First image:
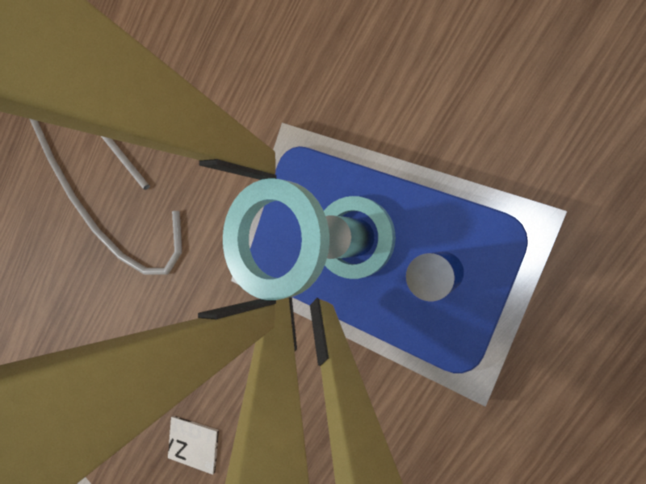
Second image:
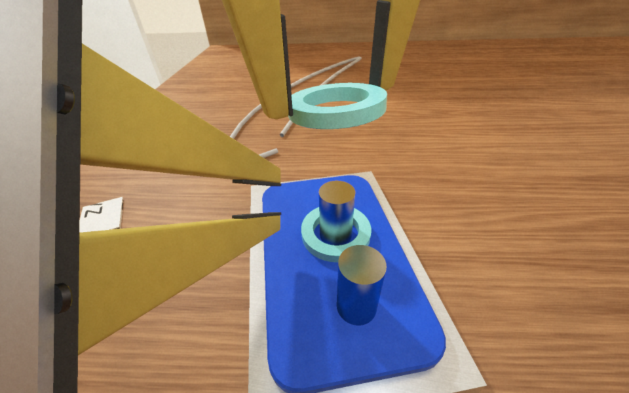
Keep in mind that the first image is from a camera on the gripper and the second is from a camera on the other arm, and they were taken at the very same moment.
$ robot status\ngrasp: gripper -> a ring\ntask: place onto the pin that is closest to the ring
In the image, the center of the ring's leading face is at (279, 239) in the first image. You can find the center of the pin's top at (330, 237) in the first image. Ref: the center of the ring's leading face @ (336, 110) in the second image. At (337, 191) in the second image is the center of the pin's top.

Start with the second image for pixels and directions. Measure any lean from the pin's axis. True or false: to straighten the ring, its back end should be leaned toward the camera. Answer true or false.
true
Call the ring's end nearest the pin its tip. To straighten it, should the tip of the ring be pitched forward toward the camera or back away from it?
The tip should be pitched back away from the camera.
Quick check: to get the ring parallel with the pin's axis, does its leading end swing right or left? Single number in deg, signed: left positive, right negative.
4
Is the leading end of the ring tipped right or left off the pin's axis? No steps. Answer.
Right
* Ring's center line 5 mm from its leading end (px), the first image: (269, 239)
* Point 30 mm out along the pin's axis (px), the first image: (294, 236)
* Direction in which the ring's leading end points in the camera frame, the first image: [0.50, 0.00, 0.87]
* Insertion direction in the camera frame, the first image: [0.39, 0.01, 0.92]
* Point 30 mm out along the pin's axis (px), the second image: (338, 133)
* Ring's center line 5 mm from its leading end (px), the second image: (335, 97)
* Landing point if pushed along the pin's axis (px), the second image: (334, 191)
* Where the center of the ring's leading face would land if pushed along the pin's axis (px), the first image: (329, 239)
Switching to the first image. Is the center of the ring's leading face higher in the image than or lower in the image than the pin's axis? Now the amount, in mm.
0.9 mm lower
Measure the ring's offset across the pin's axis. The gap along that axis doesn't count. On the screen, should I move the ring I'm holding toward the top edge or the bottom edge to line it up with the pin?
top
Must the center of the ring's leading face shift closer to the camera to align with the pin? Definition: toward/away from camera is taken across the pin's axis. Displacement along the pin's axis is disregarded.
Yes
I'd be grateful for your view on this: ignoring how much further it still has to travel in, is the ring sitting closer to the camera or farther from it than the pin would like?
farther
